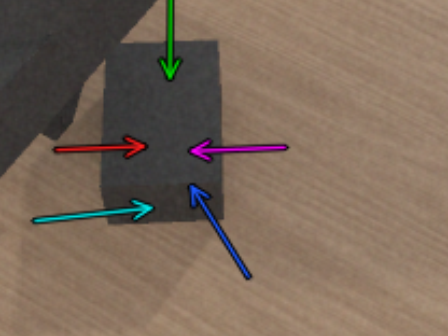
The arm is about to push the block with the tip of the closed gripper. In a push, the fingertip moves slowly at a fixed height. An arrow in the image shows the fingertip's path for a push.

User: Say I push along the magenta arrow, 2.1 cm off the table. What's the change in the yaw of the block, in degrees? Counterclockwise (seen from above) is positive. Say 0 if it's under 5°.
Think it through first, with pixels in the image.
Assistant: The push goes from (285, 147) to (192, 151).
In the image, it goes mostly left.
The center of mass is at (164, 130). Projected to the push's height, it's at (162, 118).
The push's line passes below the center of mass.
Pushing left, below the center of mass, turns it clockwise.
Answer: -19
